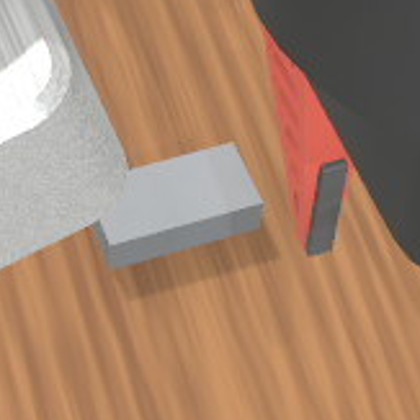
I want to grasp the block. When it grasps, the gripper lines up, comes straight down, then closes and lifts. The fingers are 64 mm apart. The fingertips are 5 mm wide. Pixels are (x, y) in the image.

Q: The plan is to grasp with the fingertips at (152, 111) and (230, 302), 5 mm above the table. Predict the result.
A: It's held firmly, and lifts cleanly.
